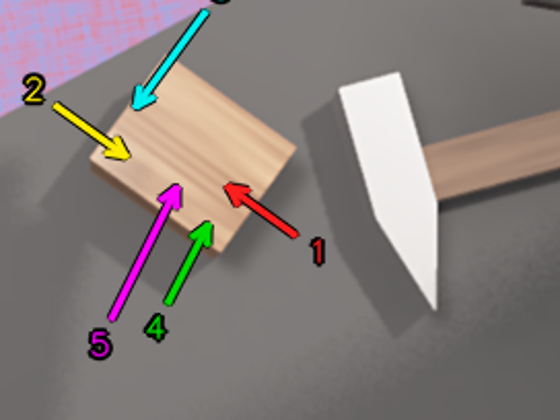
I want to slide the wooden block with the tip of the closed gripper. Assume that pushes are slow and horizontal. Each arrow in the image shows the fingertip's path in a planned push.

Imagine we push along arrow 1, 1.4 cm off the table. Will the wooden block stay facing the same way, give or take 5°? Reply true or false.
true
